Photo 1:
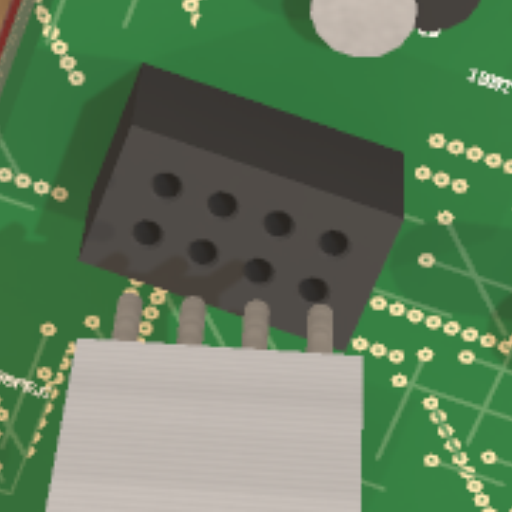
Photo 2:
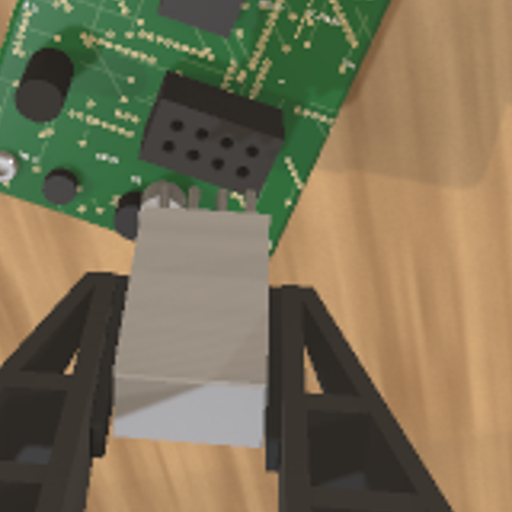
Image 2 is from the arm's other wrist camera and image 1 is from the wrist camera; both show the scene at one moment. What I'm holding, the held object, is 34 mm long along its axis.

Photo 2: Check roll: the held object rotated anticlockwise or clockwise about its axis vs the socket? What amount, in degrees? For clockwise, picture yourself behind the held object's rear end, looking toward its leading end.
Anticlockwise, 18°

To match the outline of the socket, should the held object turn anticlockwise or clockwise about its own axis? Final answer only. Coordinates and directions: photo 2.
Clockwise

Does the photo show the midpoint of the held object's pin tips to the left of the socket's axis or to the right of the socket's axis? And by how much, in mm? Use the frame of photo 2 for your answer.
Right, 0.4 mm

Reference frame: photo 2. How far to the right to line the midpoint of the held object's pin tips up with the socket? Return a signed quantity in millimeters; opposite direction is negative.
-0.4

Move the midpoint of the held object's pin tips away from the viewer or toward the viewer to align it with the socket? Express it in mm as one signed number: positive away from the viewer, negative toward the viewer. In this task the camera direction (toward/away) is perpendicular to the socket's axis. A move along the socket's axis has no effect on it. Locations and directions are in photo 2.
-0.7

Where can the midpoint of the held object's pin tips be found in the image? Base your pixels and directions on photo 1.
(224, 335)

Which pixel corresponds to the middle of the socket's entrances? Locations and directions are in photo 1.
(239, 240)

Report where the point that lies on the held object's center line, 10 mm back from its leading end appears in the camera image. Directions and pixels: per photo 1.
(213, 448)

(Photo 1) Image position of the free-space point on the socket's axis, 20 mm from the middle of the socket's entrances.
(220, 450)

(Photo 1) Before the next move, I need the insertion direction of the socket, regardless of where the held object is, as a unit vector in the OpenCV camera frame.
[0.09, -0.35, 0.93]

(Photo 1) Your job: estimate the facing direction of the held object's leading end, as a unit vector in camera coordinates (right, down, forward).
[0.09, -0.35, 0.93]

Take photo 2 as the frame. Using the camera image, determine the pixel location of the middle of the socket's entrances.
(210, 149)

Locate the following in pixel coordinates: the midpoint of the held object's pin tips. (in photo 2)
(208, 203)

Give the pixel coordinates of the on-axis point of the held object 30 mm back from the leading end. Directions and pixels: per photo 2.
(191, 383)

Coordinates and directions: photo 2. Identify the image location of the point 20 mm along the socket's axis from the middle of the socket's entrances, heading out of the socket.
(201, 245)

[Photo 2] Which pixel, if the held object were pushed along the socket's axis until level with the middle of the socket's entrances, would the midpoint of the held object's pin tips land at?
(212, 154)

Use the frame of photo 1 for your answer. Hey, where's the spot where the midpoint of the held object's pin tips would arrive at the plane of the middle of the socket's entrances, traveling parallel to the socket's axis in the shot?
(234, 229)
